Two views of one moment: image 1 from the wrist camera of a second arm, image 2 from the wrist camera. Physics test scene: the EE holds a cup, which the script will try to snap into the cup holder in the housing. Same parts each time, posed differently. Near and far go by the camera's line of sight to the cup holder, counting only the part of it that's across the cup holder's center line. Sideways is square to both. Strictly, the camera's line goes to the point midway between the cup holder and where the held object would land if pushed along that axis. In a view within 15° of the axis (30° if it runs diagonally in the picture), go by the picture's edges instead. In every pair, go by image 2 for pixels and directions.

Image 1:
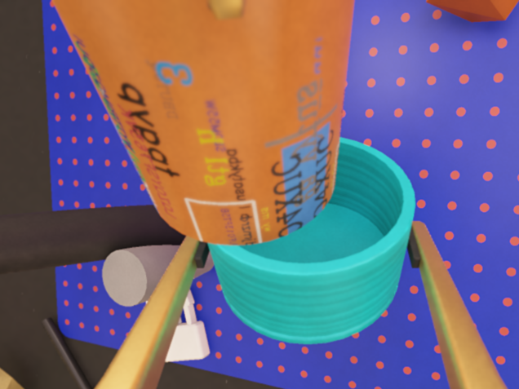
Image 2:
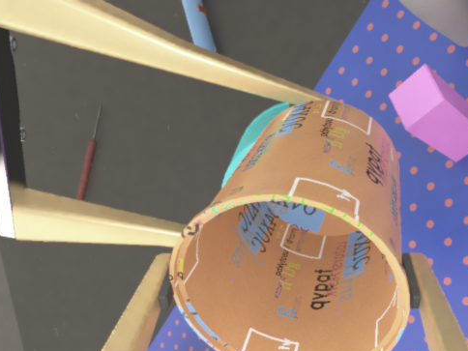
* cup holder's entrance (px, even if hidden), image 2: (299, 209)
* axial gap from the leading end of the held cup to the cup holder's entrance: 2.4 mm

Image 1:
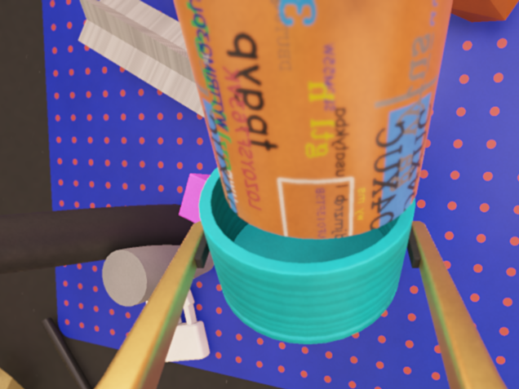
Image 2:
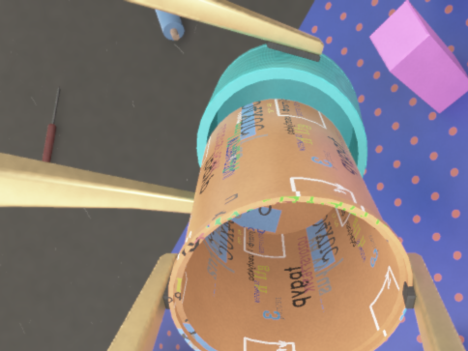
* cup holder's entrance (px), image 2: (282, 158)
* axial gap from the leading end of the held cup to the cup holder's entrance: 5.0 mm

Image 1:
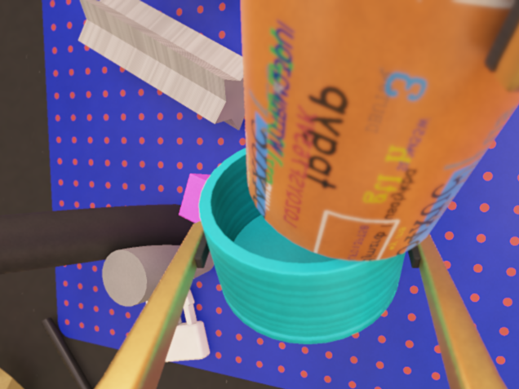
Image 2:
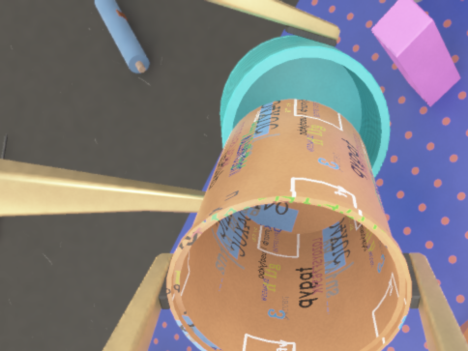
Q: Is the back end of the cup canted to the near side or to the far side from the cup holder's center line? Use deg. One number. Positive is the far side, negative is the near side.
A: +2
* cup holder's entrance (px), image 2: (308, 141)
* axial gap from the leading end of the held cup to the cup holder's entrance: 6.4 mm

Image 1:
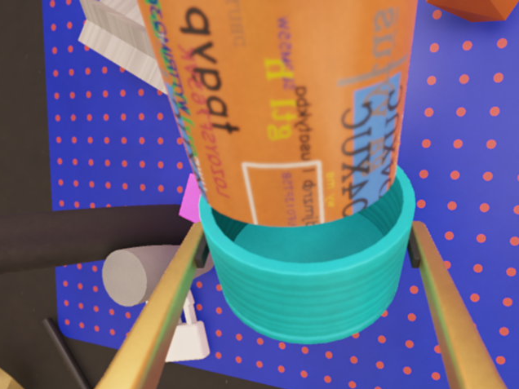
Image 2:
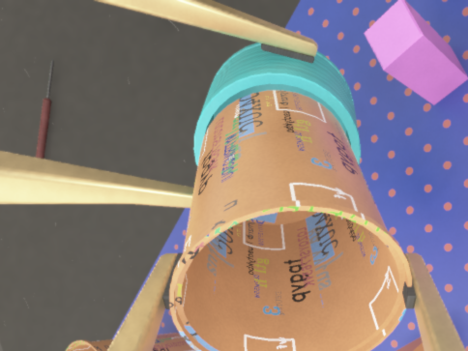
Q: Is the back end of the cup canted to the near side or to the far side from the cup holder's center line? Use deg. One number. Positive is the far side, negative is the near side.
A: -1
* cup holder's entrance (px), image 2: (277, 158)
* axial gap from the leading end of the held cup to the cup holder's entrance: 8.7 mm

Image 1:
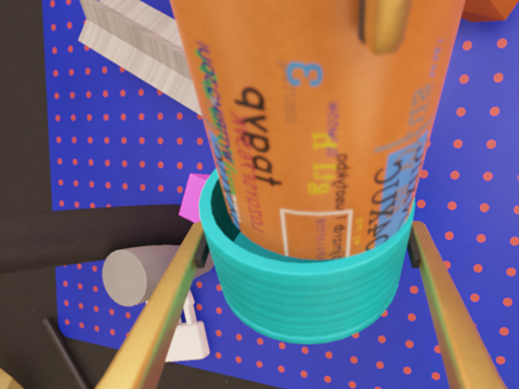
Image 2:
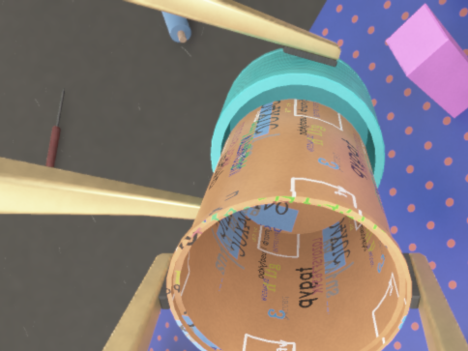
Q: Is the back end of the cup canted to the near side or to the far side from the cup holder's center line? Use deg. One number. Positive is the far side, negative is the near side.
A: 0
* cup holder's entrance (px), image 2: (298, 164)
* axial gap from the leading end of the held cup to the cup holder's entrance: 0.1 mm
